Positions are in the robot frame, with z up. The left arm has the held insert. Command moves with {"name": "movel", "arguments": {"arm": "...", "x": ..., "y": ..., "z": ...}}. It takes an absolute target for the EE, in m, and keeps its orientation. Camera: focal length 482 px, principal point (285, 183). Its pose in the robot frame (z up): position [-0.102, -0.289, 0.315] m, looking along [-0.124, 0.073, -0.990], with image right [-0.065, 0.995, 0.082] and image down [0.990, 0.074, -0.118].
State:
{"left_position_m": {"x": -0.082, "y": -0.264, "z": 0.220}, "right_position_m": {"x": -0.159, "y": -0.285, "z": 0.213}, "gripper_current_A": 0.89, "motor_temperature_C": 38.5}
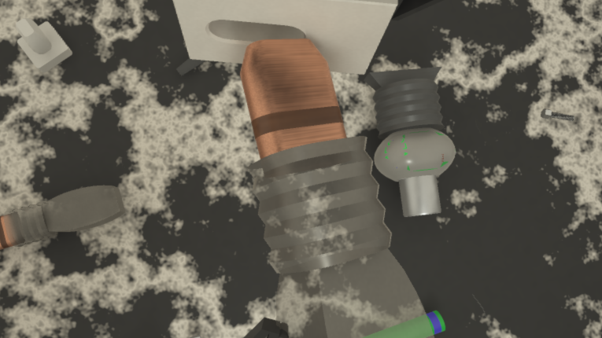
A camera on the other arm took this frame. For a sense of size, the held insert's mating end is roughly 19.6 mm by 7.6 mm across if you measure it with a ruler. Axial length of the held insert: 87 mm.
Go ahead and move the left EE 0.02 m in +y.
{"name": "movel", "arguments": {"arm": "left", "x": -0.082, "y": -0.244, "z": 0.220}}
